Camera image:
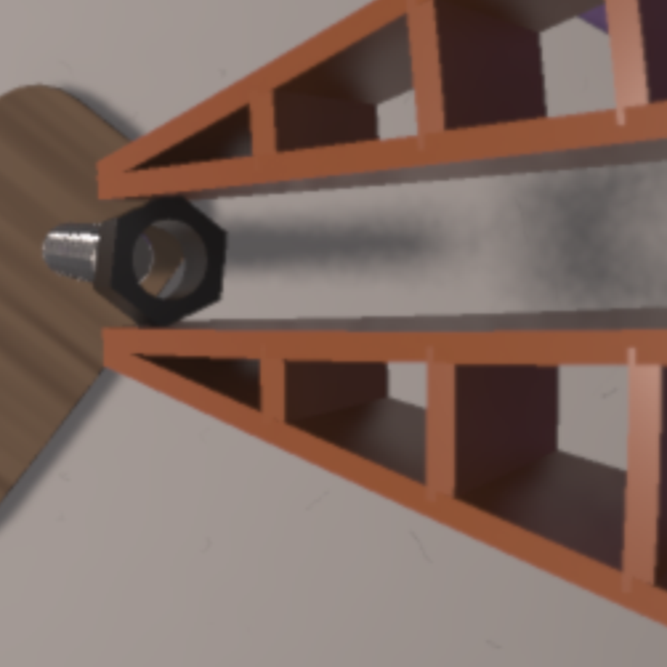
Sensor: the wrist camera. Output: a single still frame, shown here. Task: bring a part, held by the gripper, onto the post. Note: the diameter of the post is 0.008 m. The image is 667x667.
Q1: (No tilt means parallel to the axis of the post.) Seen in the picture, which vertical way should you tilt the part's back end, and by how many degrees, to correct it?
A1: Down, 6°
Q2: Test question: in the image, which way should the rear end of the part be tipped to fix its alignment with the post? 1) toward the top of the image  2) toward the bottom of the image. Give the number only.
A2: 2
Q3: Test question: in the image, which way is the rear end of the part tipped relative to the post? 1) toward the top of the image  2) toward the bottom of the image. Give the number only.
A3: 1
